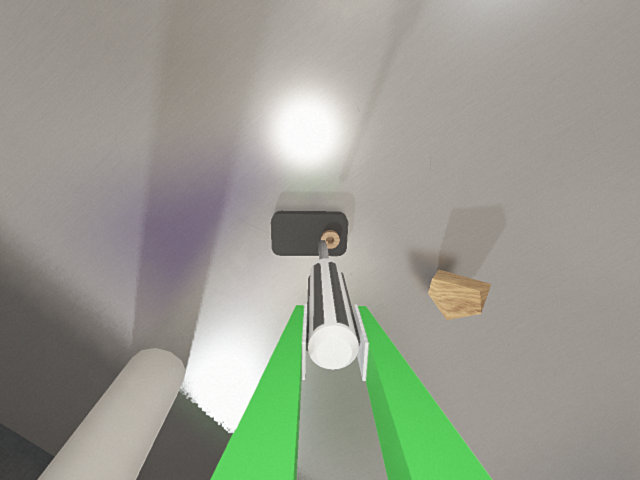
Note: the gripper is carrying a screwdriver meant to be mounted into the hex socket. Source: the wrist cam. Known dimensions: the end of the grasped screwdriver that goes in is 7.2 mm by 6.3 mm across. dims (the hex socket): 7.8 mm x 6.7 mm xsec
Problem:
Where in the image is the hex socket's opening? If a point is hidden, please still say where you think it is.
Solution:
(330, 240)
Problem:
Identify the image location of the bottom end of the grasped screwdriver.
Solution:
(322, 243)
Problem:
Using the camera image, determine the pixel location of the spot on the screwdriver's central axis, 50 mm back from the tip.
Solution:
(324, 265)
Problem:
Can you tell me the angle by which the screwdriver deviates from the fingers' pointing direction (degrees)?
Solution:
0.0°
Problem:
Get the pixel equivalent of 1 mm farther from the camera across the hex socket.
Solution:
1.0
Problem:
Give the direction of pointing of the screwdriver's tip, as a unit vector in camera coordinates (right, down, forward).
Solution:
[0.00, -0.25, 0.97]
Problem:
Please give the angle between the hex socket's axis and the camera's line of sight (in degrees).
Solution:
21.9°
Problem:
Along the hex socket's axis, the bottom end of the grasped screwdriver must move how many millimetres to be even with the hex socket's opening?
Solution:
13.9 mm
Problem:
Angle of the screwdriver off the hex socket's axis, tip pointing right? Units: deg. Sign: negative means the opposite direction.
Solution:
0.4
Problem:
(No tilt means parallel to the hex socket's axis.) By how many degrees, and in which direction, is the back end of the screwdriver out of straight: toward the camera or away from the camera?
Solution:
4.9°, toward the camera
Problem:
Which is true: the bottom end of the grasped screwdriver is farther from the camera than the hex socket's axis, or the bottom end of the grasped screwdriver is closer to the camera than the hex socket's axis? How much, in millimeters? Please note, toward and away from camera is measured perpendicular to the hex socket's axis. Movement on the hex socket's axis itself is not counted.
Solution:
closer, 4.1 mm
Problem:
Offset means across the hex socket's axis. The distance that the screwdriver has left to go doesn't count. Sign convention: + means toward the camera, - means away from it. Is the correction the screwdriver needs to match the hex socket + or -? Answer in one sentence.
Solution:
The correction is -.
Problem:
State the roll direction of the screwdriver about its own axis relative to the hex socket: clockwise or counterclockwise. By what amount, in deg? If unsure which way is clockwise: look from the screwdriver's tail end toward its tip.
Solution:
Unclear from this view: probably between 22.0° clockwise and 10.0° counterclockwise. A closer look or another angle would help.
